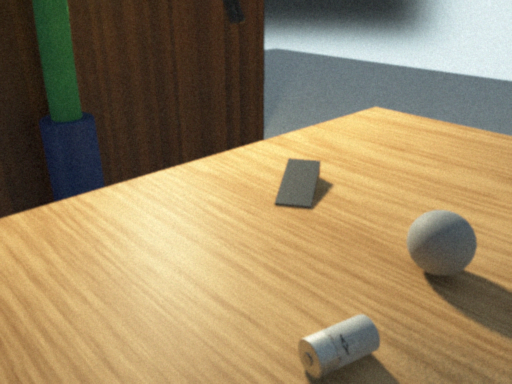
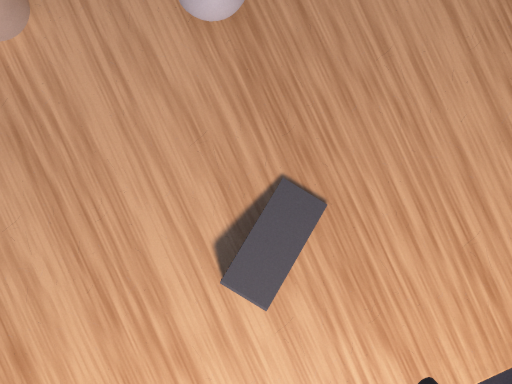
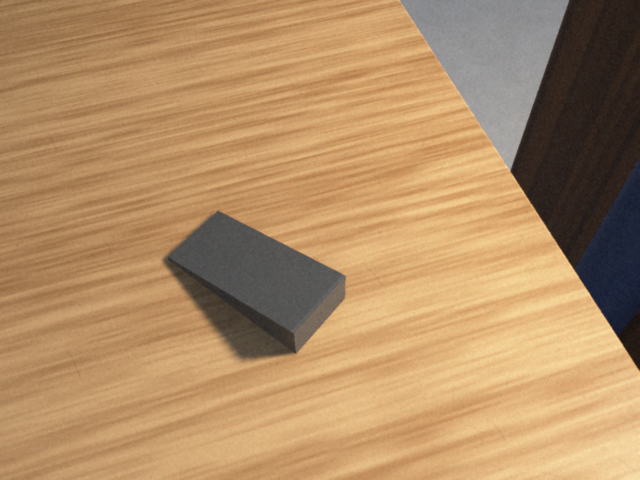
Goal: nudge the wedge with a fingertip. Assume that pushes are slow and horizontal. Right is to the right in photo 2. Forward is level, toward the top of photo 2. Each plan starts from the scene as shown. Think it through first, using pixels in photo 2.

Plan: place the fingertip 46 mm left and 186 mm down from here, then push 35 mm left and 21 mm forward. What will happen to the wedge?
Center of mass: (266, 255)
Path: (289, 312) to (244, 285)
Looking along the push, its line passes 29 mm left of the center of mass.
Pushing on the left turns it clockwise.
Answer: It slides, and turns clockwise by about 25° (seen from above).

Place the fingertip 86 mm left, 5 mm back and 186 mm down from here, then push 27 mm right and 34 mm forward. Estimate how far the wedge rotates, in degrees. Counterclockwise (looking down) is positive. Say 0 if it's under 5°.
Center of mass: (266, 255)
Path: (238, 318) to (272, 275)
Looking along the push, its line passes 14 mm right of the center of mass.
Pushing on the right turns it counterclockwise.
Answer: 22

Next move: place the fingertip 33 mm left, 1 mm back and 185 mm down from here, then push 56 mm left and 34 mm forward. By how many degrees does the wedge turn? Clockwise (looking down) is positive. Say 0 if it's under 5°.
Center of mass: (266, 255)
Path: (305, 314) to (234, 271)
Looking along the push, its line passes 24 mm left of the center of mass.
Pushing on the left turns it clockwise.
Answer: 40

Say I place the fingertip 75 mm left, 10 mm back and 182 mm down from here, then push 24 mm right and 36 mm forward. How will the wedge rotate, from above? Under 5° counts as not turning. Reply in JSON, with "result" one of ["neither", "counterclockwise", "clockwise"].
Center of mass: (266, 255)
Path: (252, 326) to (282, 281)
Looking along the push, its line passes 21 mm right of the center of mass.
Pushing on the right turns it counterclockwise.
Answer: {"result": "counterclockwise"}

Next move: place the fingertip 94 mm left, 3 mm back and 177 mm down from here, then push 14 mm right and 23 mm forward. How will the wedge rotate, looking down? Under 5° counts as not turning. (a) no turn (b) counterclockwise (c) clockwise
Center of mass: (266, 255)
Path: (227, 318) to (246, 288)
Looking along the push, its line passes 1 mm left of the center of mass.
That leaves almost no lever to turn it.
Answer: a

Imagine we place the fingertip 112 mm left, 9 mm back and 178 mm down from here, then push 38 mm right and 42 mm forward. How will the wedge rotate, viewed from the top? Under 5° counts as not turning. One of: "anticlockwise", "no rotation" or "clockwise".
Center of mass: (266, 255)
Path: (204, 326) to (253, 272)
The line of the push goes through the center of mass.
That leaves almost no lever to turn it.
Answer: no rotation

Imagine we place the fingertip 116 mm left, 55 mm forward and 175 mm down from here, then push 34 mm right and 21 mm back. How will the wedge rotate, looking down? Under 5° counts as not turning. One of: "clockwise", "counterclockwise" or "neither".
Center of mass: (266, 255)
Path: (199, 244) to (242, 271)
Looking along the push, its line passes 19 mm right of the center of mass.
Pushing on the right turns it counterclockwise.
Answer: counterclockwise
